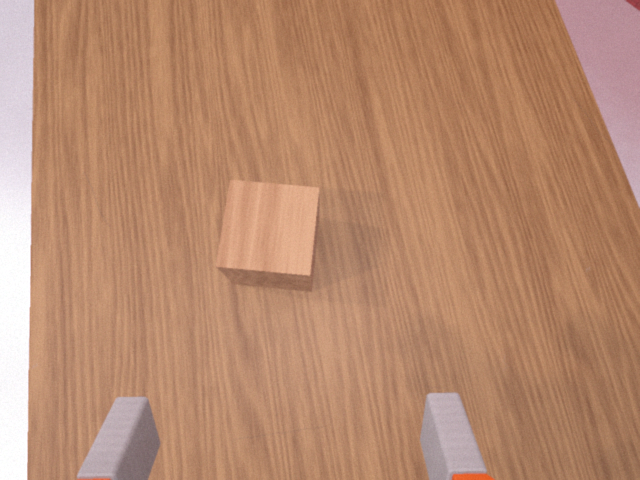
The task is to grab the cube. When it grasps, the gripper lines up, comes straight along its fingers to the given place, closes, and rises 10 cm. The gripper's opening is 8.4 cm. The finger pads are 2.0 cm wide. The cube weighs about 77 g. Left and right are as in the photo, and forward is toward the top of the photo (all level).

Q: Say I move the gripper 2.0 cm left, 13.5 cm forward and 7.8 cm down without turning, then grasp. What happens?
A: The fingers miss it, and close on air.
